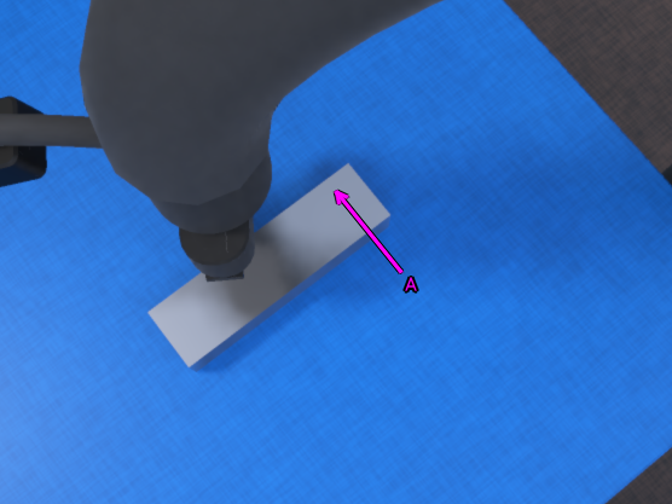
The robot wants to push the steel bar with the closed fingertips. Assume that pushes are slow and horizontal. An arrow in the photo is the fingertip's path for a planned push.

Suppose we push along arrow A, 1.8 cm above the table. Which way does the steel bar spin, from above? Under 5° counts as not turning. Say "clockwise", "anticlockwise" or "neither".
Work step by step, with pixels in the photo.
The push goes from [400, 271] to [336, 192].
In the photo, it goes mostly up.
The center of mass is at [271, 268].
The push's line passes right of the center of mass.
Pushing up, right of the center of mass, turns it counterclockwise.
Answer: anticlockwise
